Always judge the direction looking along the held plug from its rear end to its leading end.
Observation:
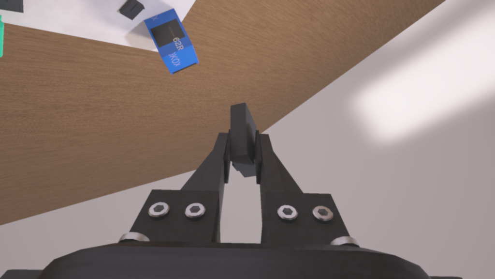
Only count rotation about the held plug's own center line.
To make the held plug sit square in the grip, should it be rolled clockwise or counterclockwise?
clockwise
